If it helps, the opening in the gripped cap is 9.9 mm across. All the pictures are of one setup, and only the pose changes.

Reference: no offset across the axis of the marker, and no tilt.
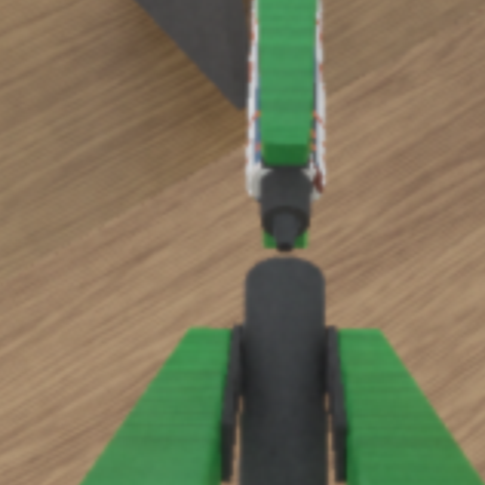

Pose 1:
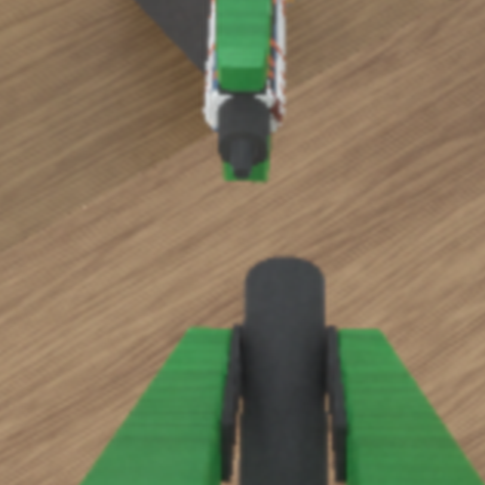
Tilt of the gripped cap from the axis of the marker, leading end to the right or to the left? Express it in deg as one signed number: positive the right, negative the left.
0

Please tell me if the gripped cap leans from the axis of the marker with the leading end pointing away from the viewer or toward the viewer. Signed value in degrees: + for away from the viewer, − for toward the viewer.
0
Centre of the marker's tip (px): x=241, y=174
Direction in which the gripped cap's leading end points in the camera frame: [0.00, -0.83, 0.55]

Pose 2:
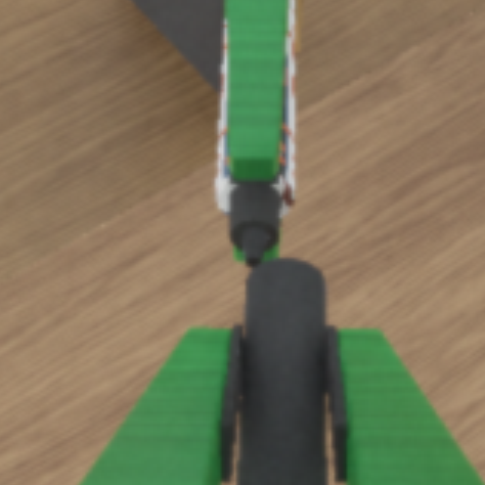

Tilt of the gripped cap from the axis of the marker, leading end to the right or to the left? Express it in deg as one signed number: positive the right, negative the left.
1

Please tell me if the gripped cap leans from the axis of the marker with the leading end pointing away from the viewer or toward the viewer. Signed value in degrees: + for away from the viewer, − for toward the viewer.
3
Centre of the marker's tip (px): x=253, y=262
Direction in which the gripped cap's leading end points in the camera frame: [0.01, -0.81, 0.59]

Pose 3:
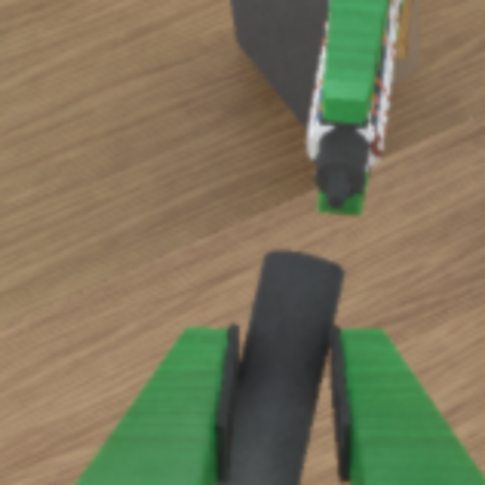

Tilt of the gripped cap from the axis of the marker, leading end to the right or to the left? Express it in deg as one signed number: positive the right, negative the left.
3

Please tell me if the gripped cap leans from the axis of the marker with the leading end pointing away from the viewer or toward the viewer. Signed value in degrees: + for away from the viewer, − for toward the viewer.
-30
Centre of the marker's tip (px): x=335, y=203
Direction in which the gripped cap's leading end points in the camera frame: [0.21, -0.97, 0.12]

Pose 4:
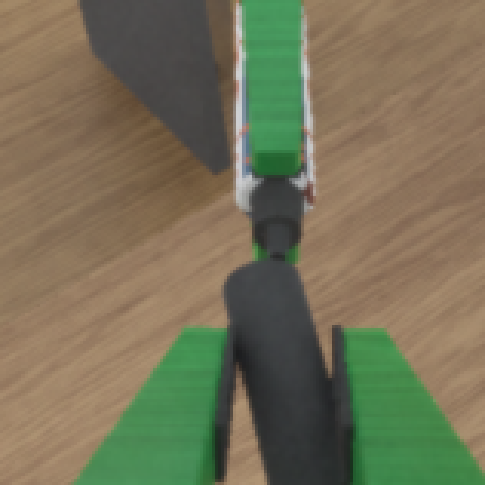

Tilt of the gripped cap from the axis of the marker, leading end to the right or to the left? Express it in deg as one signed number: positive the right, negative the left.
-10

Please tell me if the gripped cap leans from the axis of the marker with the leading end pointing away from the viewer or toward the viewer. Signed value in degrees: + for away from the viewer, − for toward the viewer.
0
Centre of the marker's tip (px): x=277, y=258
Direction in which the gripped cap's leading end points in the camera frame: [-0.21, -0.79, 0.58]

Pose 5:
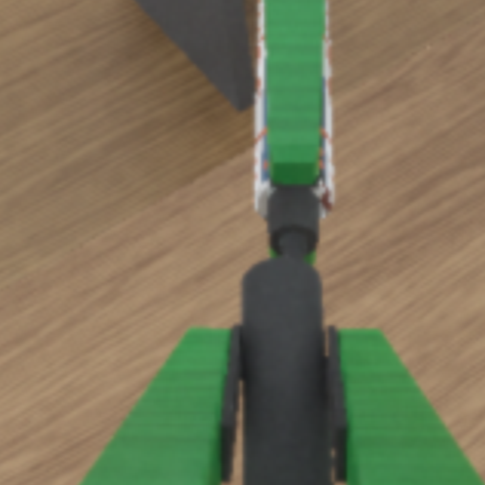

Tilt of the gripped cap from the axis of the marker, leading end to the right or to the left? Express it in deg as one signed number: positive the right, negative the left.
-2

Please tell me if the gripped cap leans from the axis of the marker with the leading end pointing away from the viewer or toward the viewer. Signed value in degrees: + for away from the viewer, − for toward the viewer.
1
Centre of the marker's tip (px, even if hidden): x=293, y=267
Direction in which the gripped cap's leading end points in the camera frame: [-0.03, -0.82, 0.57]
